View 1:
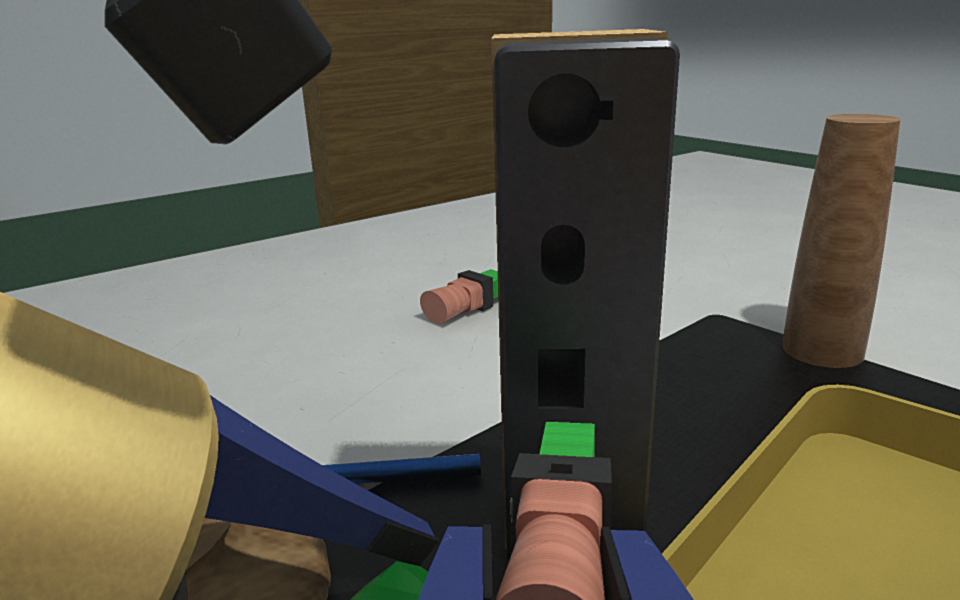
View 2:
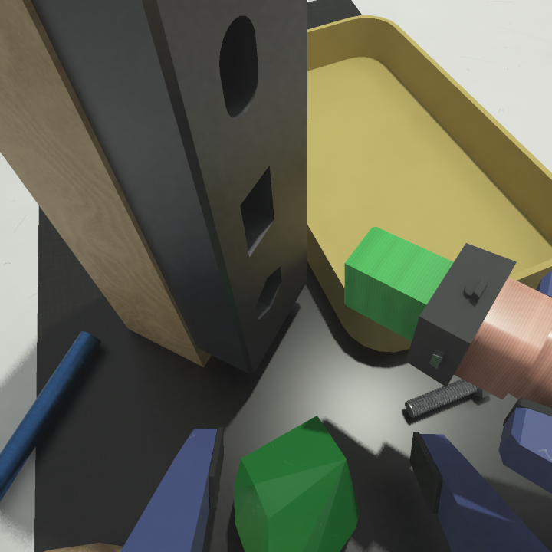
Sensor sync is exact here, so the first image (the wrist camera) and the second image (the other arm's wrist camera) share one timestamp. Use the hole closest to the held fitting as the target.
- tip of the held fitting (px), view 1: (570, 452)
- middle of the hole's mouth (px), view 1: (561, 379)
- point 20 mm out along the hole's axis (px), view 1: (566, 417)
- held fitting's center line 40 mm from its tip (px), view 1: (557, 558)
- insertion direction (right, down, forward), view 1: [0.04, -0.38, 0.92]
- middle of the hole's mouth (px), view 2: (259, 213)
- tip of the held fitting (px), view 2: (357, 266)
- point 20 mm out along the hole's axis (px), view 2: (336, 242)
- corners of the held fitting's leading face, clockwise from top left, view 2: (371, 227), (368, 269), (344, 302), (344, 263)
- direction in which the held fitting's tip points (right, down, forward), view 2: [-0.80, -0.45, 0.40]
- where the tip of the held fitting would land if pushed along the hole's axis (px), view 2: (263, 229)
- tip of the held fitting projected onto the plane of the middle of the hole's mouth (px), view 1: (563, 401)
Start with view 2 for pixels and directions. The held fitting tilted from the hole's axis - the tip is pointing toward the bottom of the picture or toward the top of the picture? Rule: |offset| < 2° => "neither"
up
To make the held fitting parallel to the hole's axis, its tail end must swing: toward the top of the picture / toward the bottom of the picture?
up
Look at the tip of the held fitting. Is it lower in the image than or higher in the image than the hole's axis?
lower
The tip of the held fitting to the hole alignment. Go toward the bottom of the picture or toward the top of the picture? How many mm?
up, 3.4 mm
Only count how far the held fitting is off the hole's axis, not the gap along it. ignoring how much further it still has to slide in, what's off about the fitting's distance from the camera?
it's too far
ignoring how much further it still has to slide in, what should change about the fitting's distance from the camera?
make it closer
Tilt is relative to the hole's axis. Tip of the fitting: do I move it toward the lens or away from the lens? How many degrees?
Toward the lens, 7°
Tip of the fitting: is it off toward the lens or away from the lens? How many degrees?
Away from the lens, 7°
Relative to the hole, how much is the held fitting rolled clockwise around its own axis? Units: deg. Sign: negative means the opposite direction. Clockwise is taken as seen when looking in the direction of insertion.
-2
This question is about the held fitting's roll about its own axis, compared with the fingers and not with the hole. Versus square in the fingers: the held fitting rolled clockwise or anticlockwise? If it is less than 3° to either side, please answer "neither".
anticlockwise
